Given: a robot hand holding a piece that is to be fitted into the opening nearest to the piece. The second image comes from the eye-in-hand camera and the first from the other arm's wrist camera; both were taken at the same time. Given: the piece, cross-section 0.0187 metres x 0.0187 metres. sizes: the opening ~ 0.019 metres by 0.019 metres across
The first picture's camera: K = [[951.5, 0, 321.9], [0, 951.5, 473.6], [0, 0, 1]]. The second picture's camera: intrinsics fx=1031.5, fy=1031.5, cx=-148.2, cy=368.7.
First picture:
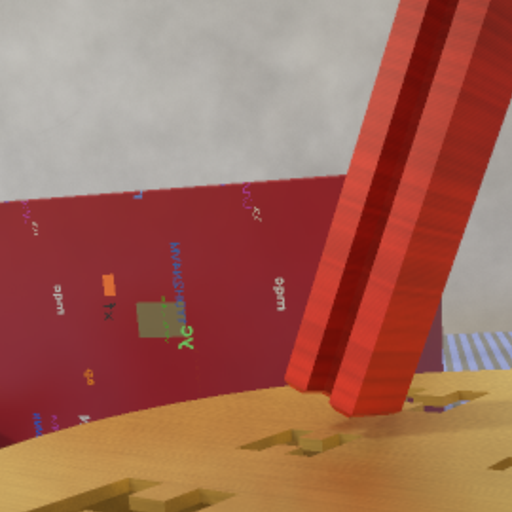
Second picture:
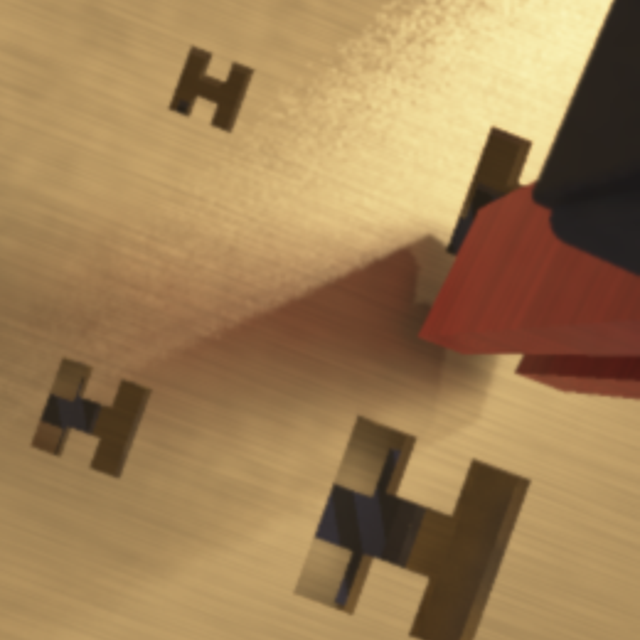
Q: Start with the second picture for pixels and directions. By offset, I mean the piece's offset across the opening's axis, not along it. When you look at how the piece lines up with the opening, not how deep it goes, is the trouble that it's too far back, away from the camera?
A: No

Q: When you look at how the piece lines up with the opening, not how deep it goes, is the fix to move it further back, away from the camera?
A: Yes

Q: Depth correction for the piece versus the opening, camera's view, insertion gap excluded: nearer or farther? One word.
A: farther

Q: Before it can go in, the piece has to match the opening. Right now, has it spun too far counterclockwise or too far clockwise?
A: clockwise

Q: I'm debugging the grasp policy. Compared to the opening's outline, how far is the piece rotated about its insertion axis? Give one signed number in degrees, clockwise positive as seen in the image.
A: 3°

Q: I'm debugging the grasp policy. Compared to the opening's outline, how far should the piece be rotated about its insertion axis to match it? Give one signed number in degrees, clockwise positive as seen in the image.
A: -3°

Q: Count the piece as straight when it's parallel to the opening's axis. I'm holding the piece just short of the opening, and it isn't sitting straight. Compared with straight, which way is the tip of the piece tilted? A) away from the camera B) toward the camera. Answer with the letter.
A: A

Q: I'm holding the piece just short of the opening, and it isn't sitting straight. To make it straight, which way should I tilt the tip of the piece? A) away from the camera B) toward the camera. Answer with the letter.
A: B

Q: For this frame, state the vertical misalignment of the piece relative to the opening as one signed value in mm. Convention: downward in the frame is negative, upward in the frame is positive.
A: -11.7 mm

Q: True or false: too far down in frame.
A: True

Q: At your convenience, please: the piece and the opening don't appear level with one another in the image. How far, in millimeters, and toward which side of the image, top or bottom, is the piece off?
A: Toward the bottom, 11.7 mm
